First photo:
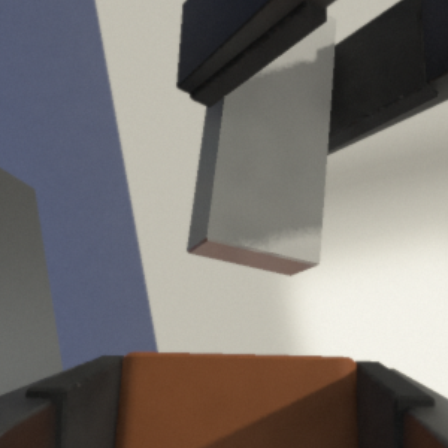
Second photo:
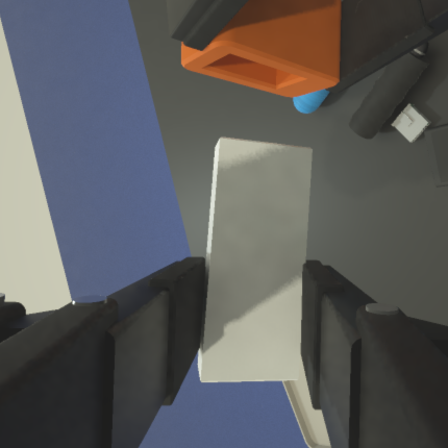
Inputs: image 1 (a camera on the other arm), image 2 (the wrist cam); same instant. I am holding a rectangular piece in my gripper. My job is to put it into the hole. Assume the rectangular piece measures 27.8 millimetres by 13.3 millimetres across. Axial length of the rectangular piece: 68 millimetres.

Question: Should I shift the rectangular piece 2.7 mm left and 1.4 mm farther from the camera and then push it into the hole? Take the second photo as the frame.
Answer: No. Swing the rectangular piece's rear end 2 degrees right and 3 degrees farther from the camera, pivoting on its tip. Roll it 26 degrees clockwise, as seen from its rear end. Then make that move, and slide it straight in.

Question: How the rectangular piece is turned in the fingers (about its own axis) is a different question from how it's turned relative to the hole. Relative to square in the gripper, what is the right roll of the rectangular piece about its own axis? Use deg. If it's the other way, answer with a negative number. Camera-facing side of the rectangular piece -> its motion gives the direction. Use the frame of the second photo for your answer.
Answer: 13

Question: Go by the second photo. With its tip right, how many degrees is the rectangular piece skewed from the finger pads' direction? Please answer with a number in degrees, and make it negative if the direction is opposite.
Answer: 2
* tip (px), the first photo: [252, 259]
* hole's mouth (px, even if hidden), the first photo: [255, 361]
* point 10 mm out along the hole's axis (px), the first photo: [257, 317]
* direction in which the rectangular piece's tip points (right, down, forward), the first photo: [-0.09, 0.96, -0.26]
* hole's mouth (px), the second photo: [256, 73]
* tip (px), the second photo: [262, 146]
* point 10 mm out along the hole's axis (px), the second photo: [255, 105]
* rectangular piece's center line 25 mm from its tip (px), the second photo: [256, 227]
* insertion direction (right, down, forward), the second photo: [0.03, -1.00, 0.02]
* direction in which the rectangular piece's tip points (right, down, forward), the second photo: [0.07, -0.99, 0.08]
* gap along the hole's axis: 22.9 mm
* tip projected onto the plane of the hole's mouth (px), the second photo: [264, 72]
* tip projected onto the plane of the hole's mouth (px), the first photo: [249, 360]

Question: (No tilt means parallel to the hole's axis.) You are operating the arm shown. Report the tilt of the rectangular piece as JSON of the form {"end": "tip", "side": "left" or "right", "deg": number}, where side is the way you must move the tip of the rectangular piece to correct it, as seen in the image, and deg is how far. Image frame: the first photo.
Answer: {"end": "tip", "side": "right", "deg": 4}

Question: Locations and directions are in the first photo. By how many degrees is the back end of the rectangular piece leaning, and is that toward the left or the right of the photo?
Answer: 4°, toward the right.
